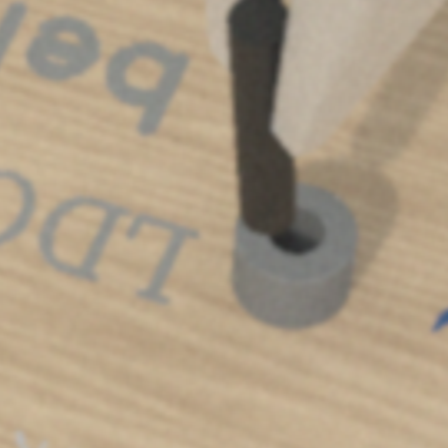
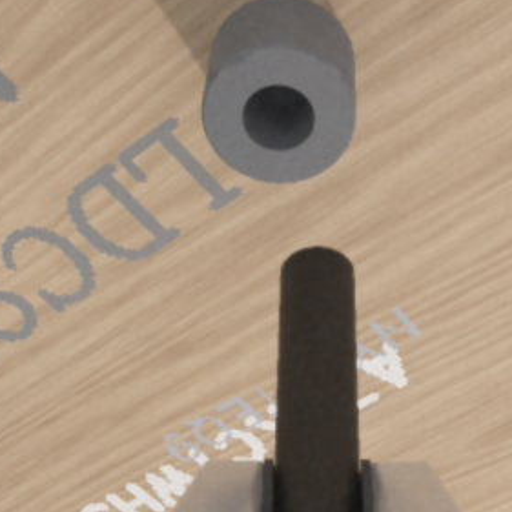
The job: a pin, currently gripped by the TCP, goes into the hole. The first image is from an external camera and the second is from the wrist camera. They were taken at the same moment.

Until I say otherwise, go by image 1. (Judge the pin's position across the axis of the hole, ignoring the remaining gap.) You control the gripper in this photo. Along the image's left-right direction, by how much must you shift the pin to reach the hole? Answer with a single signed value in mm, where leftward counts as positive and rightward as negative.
-4.7 mm
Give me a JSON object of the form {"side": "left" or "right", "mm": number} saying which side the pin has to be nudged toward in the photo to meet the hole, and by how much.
{"side": "right", "mm": 4.7}
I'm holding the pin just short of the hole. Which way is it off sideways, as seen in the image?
Left.
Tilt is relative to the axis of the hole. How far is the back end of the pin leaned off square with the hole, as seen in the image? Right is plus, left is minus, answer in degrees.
-4°
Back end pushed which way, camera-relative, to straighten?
Away from the camera.
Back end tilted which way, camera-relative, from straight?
Toward the camera.
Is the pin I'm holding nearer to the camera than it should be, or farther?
It's nearer than it should be.
